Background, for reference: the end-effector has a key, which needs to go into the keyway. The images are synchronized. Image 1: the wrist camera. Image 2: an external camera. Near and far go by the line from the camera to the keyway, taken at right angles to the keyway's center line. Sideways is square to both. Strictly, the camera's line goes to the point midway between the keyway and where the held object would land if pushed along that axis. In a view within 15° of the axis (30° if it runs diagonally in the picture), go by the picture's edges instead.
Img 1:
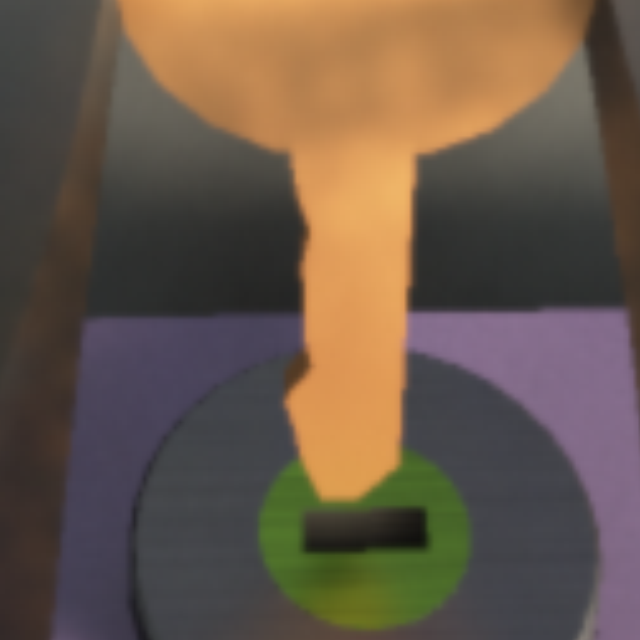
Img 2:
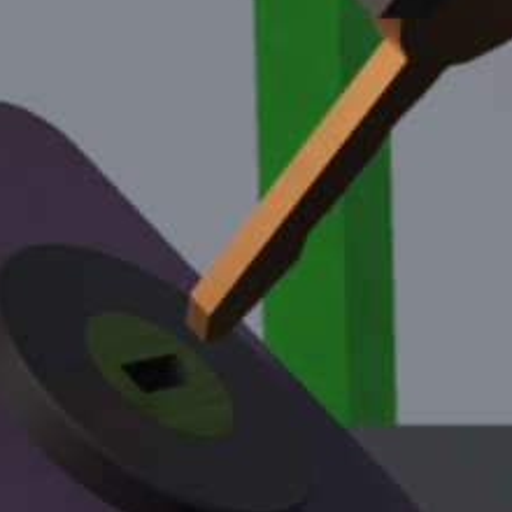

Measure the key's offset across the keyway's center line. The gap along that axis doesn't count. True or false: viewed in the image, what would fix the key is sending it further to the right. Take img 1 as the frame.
True

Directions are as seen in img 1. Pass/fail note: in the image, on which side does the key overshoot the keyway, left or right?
Left
